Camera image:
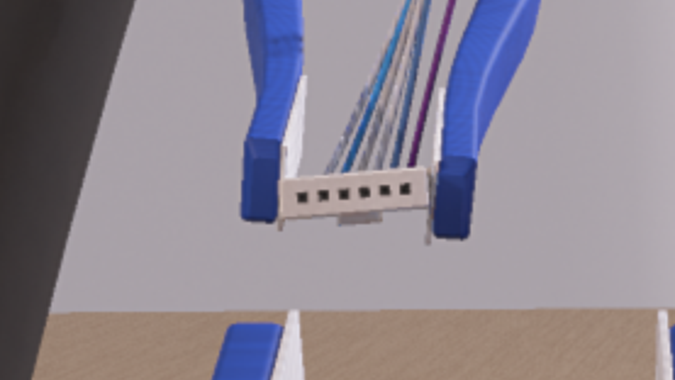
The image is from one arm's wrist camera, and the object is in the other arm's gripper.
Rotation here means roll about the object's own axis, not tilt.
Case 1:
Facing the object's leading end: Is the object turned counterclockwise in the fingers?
Yes

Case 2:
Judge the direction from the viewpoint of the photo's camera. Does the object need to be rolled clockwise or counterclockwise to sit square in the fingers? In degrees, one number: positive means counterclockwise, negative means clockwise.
-10

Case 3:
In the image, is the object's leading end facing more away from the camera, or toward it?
Toward
